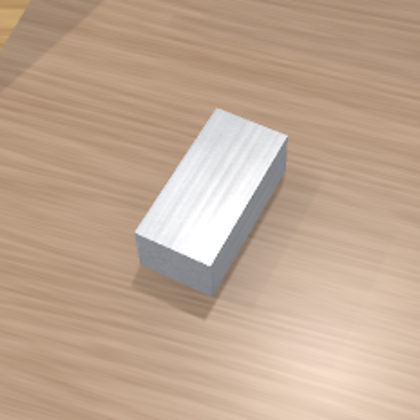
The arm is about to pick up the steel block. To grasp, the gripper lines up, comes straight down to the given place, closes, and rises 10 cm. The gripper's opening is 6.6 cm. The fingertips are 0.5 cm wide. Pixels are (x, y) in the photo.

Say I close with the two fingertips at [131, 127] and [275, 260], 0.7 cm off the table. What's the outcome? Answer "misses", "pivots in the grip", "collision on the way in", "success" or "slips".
success
